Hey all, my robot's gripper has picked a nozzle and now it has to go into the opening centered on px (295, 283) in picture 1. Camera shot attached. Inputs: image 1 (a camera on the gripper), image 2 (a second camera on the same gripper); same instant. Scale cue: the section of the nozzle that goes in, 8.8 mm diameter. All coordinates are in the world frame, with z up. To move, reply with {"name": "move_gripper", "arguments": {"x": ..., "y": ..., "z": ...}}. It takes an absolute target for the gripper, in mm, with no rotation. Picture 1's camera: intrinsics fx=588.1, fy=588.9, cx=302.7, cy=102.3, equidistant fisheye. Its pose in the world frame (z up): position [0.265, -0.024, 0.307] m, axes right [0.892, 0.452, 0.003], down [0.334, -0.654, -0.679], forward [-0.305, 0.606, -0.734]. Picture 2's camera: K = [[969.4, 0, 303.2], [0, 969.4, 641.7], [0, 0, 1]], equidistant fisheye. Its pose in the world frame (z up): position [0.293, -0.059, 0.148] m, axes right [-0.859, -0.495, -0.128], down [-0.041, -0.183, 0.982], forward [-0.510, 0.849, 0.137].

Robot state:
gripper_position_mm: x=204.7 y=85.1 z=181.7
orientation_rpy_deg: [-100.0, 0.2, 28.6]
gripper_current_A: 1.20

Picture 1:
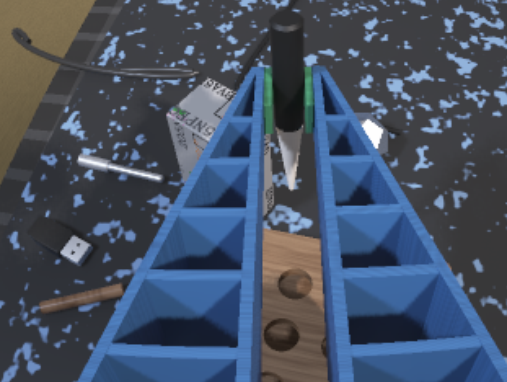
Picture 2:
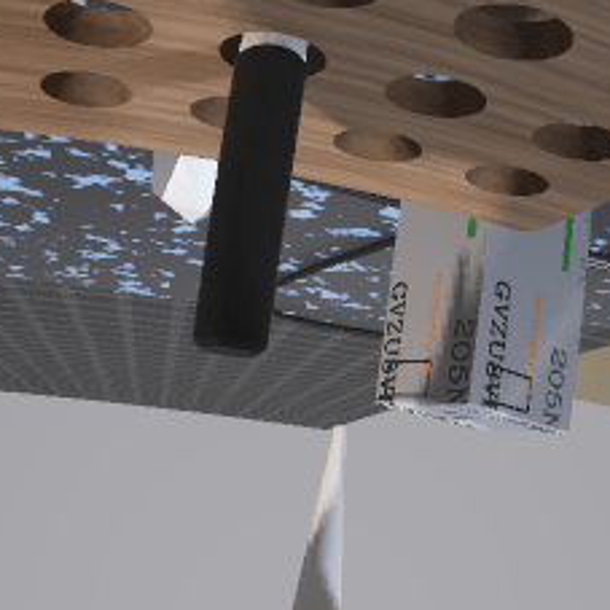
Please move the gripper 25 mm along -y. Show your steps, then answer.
Now at x=204.7 y=85.1 z=181.7
Move by x=0.0 y=-25.0 z=0.0
x: 204.7 + 0.0 = 204.7
y: 85.1 - 25.0 = 60.1
z: 181.7 + 0.0 = 181.7
=> {"name": "move_gripper", "arguments": {"x": 204.7, "y": 60.1, "z": 181.7}}
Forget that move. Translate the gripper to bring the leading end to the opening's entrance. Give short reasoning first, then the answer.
Now at x=204.7 y=85.1 z=181.7
Move by x=8.7 y=-14.6 z=-43.9
x: 204.7 + 8.7 = 213.4
y: 85.1 - 14.6 = 70.5
z: 181.7 - 43.9 = 137.8
=> {"name": "move_gripper", "arguments": {"x": 213.4, "y": 70.5, "z": 137.8}}
